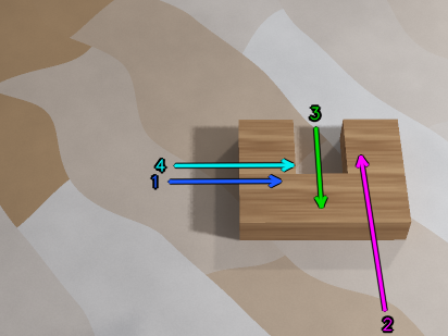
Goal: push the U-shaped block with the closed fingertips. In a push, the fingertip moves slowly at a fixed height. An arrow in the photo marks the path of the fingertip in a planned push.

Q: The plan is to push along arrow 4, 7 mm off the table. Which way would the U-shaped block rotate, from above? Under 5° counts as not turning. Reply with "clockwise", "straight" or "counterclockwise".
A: clockwise

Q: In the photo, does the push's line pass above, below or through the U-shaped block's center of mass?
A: Above it

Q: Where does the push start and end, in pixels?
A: From [175, 165] to [292, 165]
